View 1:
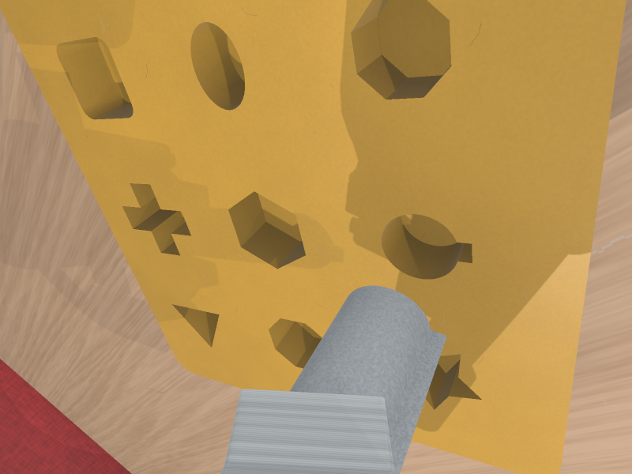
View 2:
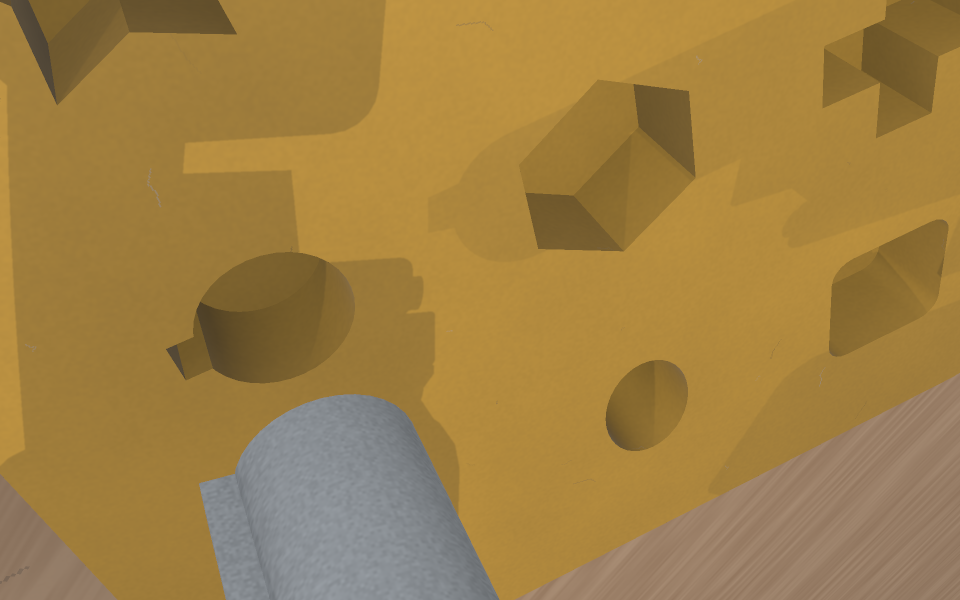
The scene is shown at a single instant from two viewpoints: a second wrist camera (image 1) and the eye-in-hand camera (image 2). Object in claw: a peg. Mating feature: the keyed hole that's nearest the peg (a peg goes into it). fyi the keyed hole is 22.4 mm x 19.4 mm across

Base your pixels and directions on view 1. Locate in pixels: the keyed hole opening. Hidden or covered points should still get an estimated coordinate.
(418, 248)
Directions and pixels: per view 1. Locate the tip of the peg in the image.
(385, 321)
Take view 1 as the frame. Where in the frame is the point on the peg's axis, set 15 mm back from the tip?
(358, 376)
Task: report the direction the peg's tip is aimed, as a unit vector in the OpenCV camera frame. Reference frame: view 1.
[0.44, -0.55, 0.71]
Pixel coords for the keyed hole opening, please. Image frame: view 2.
(276, 320)
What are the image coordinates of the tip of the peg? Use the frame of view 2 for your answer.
(328, 466)
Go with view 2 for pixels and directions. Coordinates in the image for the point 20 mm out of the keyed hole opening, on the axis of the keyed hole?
(320, 433)
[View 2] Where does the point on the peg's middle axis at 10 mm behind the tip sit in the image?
(357, 542)
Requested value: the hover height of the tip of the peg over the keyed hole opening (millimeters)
25.5 mm
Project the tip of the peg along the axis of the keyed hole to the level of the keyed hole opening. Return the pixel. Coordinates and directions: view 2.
(271, 315)
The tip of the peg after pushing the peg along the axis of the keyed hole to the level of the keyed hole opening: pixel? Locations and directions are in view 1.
(420, 251)
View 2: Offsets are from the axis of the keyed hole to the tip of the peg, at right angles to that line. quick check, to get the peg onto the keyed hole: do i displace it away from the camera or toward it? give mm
away from the camera, 0.9 mm
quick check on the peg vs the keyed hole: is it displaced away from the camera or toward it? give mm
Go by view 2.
toward the camera, 0.9 mm
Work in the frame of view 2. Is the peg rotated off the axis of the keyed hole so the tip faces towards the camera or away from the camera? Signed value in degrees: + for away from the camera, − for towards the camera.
0.0
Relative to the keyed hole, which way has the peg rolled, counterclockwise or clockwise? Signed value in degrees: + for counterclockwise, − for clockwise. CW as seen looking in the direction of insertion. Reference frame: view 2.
-15.2
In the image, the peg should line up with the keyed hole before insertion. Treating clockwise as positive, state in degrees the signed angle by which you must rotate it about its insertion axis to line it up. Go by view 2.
-15.2°
